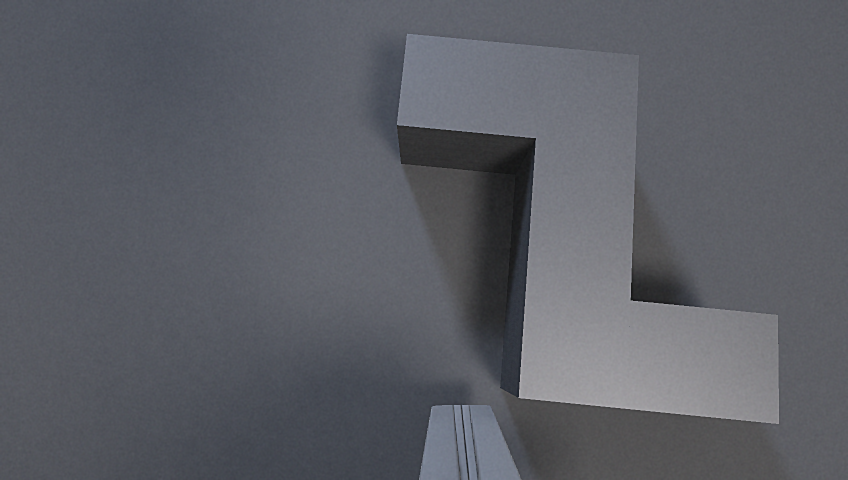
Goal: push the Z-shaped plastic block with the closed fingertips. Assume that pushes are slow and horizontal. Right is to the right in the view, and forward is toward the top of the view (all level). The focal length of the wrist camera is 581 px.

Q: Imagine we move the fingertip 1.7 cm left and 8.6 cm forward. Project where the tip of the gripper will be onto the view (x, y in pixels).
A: (396, 86)

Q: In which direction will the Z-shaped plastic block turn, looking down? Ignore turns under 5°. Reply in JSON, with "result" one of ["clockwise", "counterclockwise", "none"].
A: {"result": "clockwise"}
